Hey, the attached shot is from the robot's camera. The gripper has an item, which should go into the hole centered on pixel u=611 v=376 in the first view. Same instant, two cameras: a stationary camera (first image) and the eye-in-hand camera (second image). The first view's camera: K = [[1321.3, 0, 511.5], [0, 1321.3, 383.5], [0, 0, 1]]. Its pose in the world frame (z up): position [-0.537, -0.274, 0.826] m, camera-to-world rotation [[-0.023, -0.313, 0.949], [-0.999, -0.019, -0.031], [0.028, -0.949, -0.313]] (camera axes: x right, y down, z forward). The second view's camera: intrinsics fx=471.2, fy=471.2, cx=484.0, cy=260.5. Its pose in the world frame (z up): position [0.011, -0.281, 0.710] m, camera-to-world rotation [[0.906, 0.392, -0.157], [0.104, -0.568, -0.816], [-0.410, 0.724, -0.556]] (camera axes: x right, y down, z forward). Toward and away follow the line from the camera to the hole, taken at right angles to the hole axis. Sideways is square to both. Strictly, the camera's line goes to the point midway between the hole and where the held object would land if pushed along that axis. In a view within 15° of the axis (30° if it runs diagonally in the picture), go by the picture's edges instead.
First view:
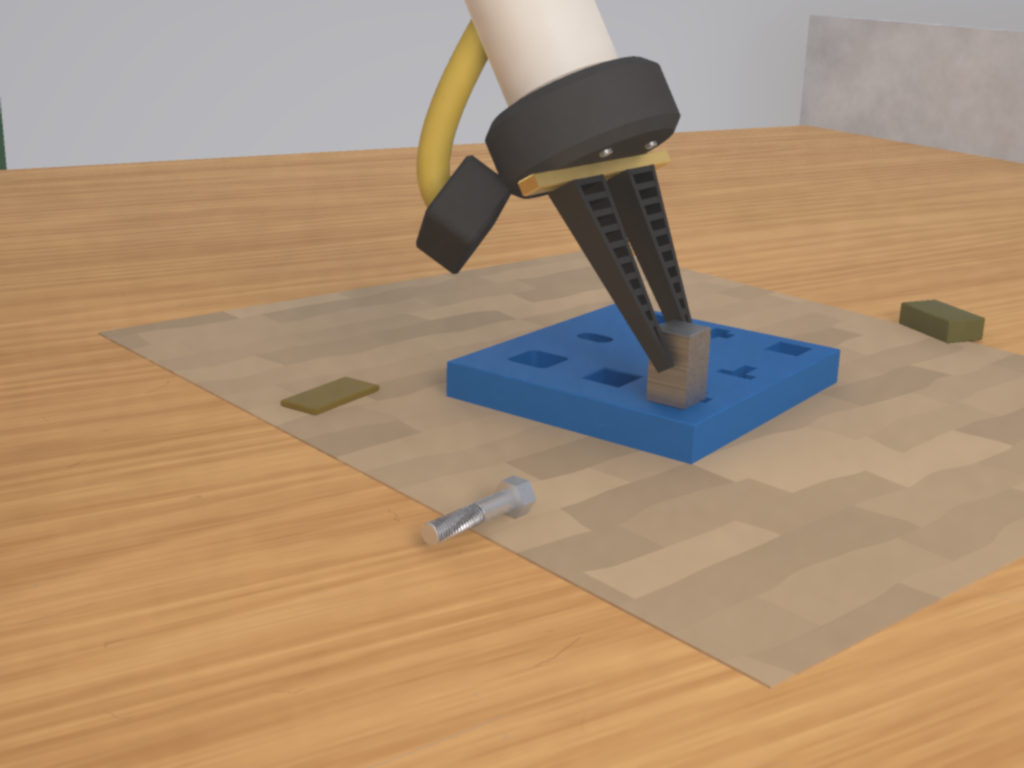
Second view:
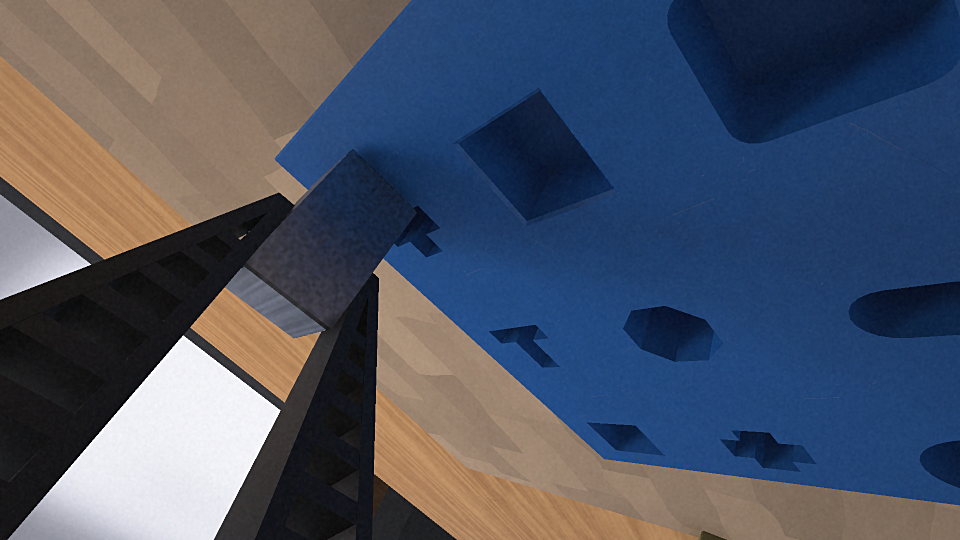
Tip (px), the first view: (675, 400)
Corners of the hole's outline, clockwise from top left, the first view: (580, 377), (604, 367), (642, 376), (618, 386)
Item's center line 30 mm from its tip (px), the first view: (680, 329)
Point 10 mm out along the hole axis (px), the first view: (612, 354)
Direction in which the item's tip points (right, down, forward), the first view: [-0.03, 0.95, 0.31]
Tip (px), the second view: (367, 194)
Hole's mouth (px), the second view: (531, 167)
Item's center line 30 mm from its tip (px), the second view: (274, 303)
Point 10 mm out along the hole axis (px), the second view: (507, 208)
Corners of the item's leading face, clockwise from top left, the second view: (322, 179), (354, 150), (415, 209), (377, 230)
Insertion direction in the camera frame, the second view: [0.41, -0.72, 0.56]
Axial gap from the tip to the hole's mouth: 1.1 mm
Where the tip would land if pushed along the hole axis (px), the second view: (369, 190)
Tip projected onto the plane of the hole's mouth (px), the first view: (675, 403)

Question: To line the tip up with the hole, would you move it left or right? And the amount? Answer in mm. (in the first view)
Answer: Left, 27.3 mm

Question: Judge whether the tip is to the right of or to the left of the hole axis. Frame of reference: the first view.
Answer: Right

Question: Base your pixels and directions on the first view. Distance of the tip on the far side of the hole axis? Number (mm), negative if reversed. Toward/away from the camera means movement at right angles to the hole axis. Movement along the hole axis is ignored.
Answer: -29.4

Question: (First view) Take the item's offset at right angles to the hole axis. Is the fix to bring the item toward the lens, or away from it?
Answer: Away from the lens, 29.4 mm.
